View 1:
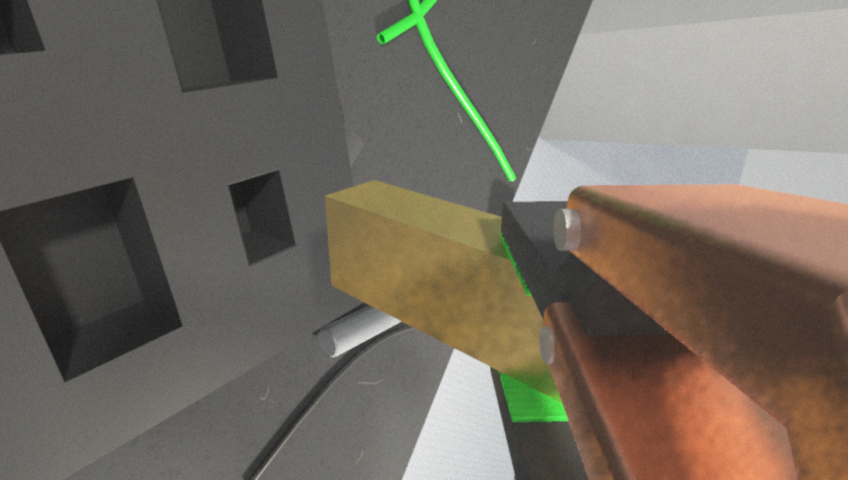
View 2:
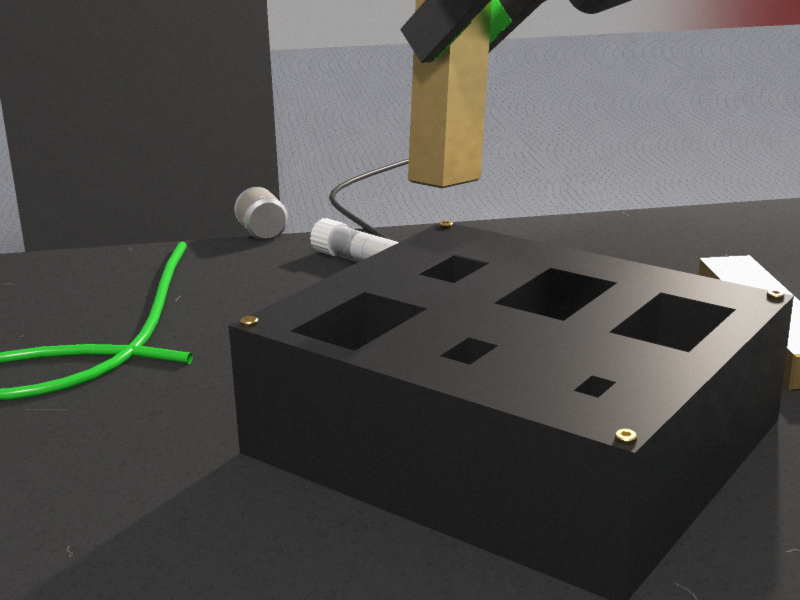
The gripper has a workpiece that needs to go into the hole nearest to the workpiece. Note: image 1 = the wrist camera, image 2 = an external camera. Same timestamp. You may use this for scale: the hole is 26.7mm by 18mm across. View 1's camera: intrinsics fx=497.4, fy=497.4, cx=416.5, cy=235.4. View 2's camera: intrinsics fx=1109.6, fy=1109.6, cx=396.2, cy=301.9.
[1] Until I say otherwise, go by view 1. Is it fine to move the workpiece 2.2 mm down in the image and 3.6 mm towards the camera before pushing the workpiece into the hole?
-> Not yet. Swing the workpiece's rear end 5.4 degrees up in the image and 3.8 degrees towards the camera, pivoting on its tip. Turn it 2.7 degrees counterclockwise, as seen from its rear end. Then make that move, and guide it straight in.

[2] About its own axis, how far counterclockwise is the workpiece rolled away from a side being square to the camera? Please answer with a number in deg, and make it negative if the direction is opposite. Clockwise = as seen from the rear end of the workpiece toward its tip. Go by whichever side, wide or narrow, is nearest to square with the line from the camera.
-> 33.6

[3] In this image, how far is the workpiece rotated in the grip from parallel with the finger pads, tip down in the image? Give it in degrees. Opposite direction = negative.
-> 0.0
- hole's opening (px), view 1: (265, 217)
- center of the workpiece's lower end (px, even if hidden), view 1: (350, 231)
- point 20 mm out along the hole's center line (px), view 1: (301, 226)
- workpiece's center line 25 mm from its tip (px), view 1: (417, 258)
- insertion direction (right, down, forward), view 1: [-0.74, -0.17, 0.65]
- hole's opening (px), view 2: (453, 268)
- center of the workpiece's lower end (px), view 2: (444, 181)
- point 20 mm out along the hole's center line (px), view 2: (453, 223)
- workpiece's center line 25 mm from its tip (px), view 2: (447, 120)
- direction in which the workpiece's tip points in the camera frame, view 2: [-0.04, 0.95, 0.30]
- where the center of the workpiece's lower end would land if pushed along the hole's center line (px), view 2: (444, 266)
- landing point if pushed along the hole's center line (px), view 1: (276, 213)

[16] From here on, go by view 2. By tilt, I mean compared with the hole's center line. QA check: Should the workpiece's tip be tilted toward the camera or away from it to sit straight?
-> The tip should be tilted 5.7° away from the camera.

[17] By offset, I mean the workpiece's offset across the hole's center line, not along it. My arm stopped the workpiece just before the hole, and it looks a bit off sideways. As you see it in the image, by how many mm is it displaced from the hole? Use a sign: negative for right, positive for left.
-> +3.5 mm

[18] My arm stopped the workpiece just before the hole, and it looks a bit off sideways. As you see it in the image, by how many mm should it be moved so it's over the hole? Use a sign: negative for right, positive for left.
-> -3.5 mm

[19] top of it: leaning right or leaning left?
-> right

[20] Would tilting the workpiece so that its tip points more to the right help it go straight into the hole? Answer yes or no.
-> yes
